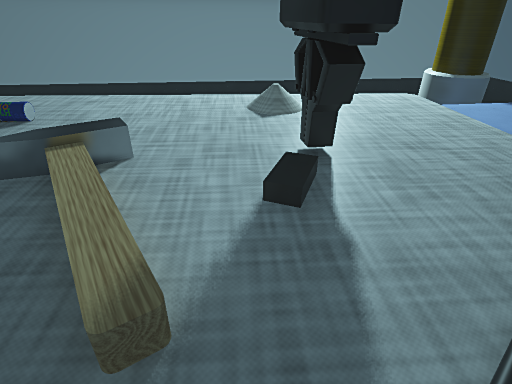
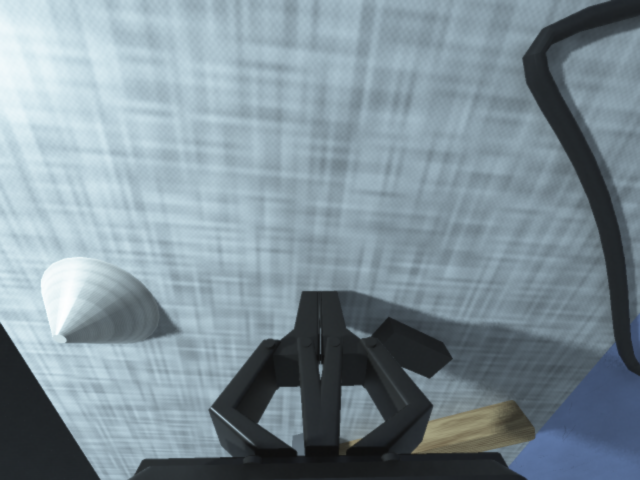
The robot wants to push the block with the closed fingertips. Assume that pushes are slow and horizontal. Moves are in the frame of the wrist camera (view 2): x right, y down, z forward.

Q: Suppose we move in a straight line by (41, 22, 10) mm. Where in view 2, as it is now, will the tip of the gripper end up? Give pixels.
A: (384, 335)

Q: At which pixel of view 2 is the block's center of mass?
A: (409, 348)

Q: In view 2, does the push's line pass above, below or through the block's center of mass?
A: Through it

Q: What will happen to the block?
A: It slides along with almost no turn.

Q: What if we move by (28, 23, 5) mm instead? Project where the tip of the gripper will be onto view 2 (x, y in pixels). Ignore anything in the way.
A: (365, 341)

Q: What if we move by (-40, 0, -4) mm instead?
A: (249, 307)
